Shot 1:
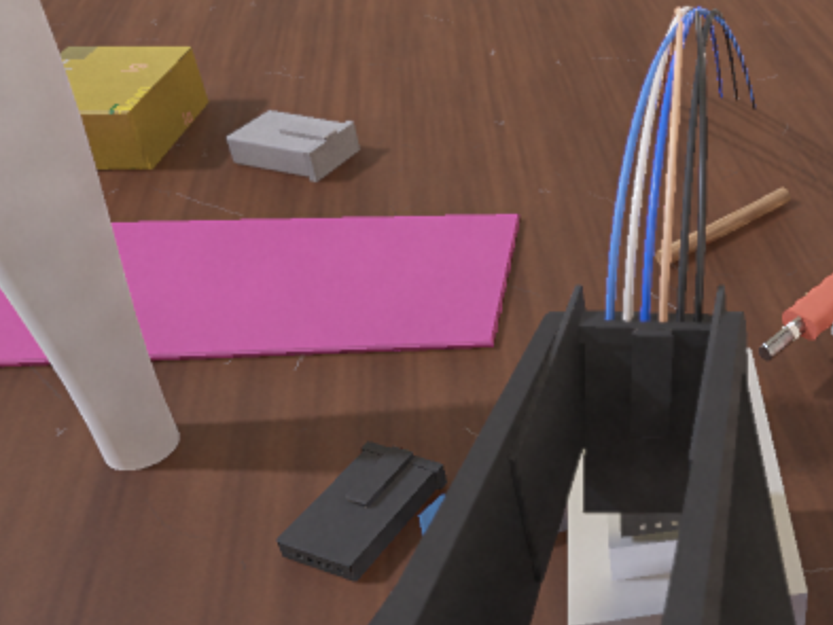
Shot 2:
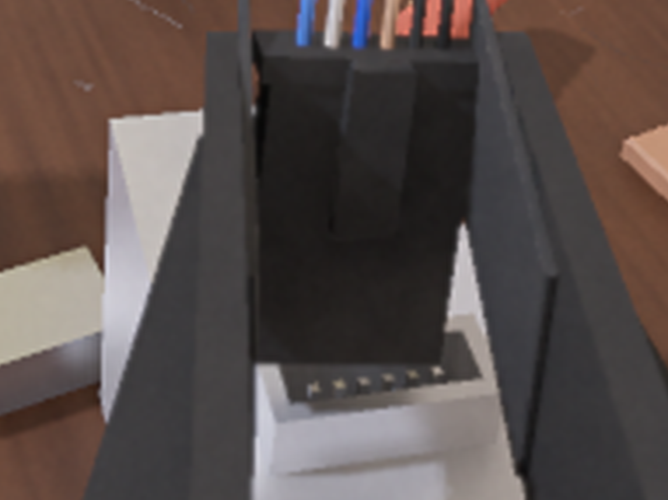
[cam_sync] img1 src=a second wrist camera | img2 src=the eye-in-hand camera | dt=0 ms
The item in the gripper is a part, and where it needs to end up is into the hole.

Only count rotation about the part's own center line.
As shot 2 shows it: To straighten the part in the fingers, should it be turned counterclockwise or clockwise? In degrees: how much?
Clockwise, 8°
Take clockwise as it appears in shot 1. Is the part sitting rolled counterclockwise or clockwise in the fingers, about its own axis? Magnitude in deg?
Counterclockwise, 8°
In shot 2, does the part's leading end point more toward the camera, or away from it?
Away
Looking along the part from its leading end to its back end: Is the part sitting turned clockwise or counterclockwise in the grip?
Clockwise
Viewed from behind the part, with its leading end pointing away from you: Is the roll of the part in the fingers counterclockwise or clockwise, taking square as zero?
Counterclockwise
